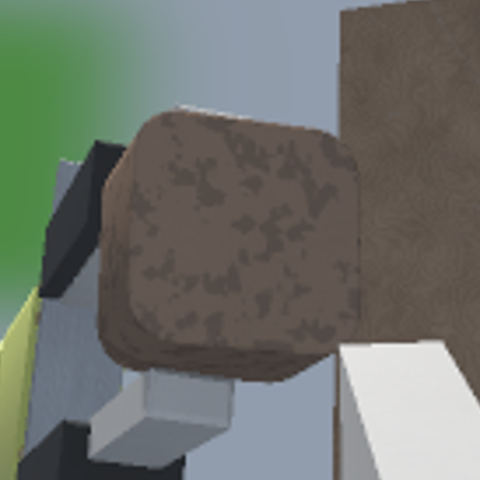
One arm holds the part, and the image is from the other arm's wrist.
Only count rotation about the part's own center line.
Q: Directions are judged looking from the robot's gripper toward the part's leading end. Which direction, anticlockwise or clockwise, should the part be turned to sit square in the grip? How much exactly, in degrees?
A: 3.6° anticlockwise
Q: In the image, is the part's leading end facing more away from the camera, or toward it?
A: toward
